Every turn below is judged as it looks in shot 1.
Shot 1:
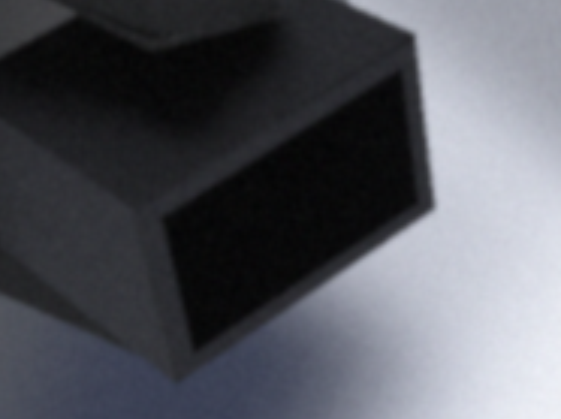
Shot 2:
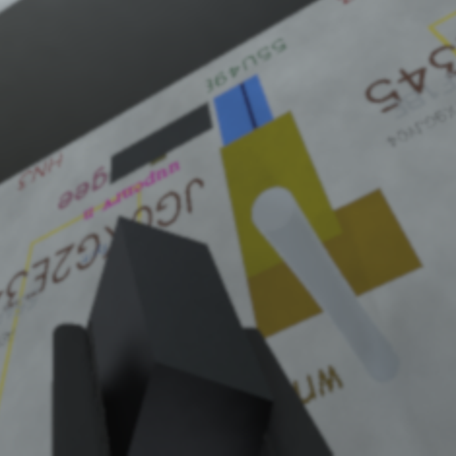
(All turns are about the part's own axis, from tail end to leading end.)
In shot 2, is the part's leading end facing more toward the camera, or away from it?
away

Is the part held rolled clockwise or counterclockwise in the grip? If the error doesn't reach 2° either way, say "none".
counterclockwise
